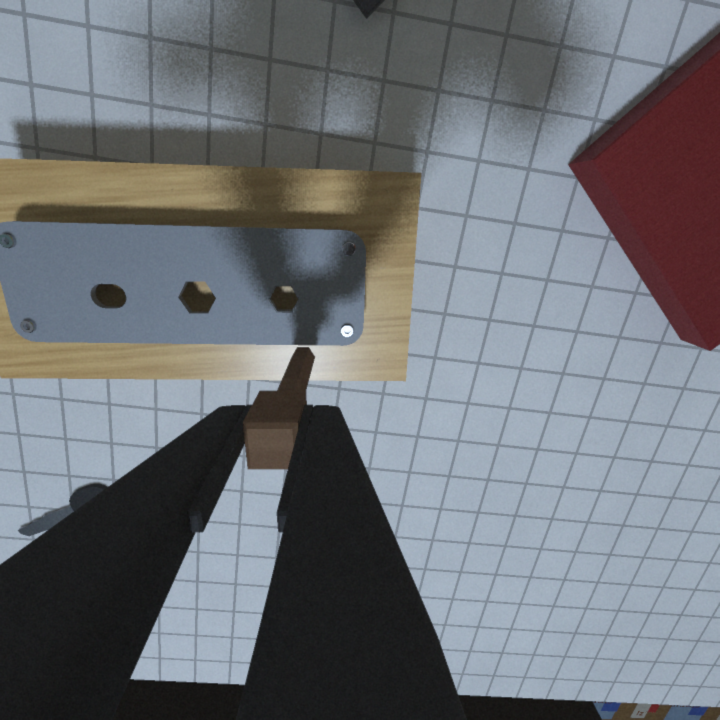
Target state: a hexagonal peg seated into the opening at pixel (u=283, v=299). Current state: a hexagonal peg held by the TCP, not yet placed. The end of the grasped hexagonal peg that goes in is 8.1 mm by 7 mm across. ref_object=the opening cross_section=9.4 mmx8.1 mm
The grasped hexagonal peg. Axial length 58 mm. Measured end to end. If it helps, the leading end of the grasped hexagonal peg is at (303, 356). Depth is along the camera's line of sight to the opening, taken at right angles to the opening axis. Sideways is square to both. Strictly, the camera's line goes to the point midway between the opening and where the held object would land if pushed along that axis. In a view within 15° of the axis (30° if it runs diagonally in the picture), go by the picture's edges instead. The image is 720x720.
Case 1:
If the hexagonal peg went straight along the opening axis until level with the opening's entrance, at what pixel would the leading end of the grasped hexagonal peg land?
(303, 356)
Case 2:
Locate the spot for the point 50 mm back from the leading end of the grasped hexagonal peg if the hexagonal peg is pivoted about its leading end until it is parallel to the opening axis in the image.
(287, 430)
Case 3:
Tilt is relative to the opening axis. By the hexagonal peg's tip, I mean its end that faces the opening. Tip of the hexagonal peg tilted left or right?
Right
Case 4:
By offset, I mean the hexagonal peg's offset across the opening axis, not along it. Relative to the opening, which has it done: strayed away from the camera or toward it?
away
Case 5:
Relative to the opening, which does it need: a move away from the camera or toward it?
toward
